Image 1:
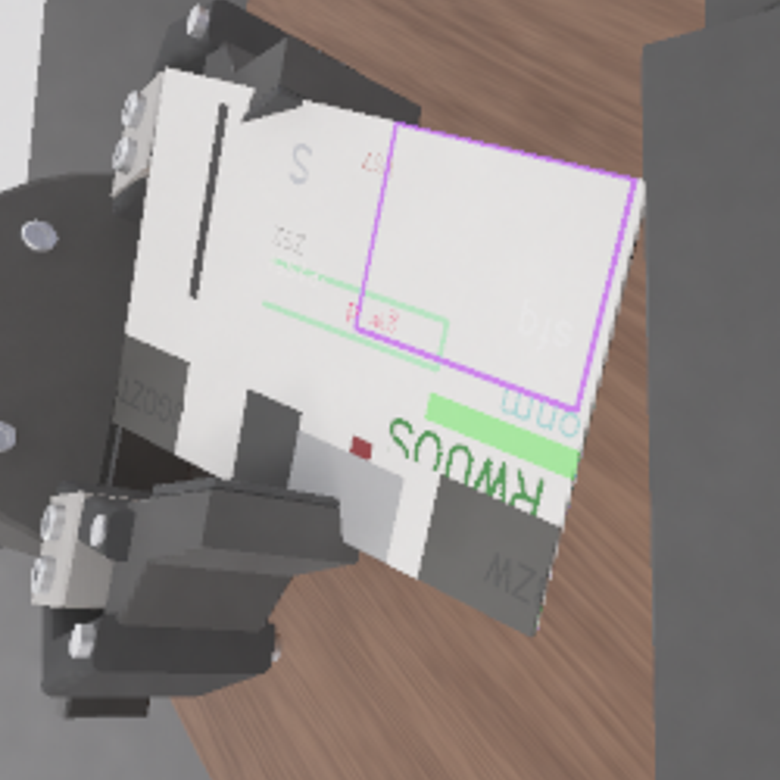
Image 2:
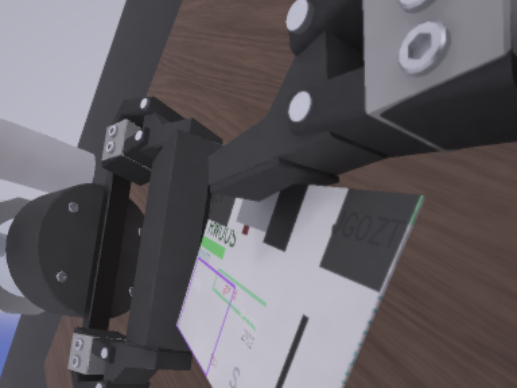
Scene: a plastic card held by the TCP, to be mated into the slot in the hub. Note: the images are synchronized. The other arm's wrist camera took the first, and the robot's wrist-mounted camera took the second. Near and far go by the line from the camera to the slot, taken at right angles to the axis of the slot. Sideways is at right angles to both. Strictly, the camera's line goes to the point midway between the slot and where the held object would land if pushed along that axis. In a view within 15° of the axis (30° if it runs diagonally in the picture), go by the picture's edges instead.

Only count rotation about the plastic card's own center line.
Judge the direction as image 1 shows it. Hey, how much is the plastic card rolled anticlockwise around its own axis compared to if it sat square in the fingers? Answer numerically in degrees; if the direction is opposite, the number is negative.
+14

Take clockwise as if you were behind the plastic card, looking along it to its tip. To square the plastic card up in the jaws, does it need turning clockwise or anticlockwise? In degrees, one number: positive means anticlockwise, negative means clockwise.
+14
